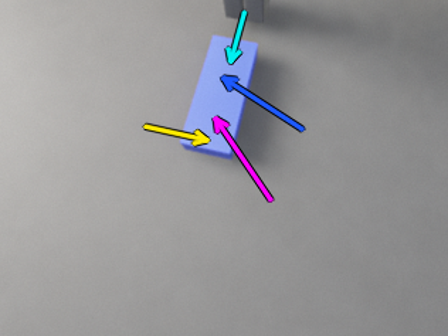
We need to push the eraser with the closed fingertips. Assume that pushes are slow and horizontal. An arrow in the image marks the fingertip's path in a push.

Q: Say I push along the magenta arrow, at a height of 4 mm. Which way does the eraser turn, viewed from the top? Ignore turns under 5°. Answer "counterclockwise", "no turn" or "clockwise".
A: clockwise
